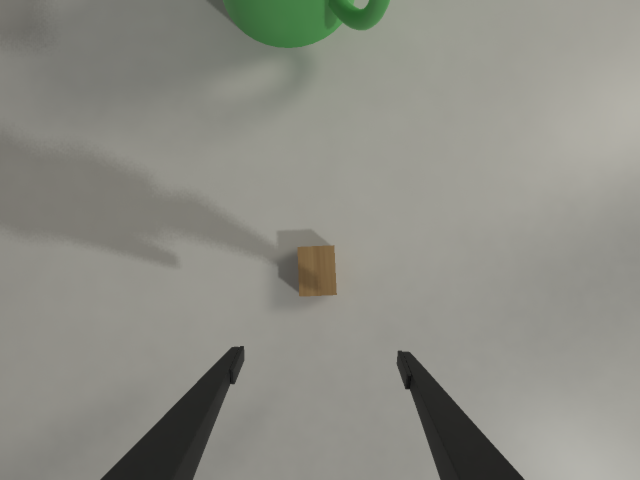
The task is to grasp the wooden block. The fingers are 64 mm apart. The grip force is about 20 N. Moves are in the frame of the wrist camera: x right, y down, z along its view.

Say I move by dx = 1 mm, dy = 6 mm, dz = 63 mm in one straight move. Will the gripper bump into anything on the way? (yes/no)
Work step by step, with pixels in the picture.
Path of the gripper's tip: (320, 354) to (321, 327)
Height above the table: 55 mm to -9 mm
After 55 mm, a finger hits the table at (377, 336).
Answer: yes
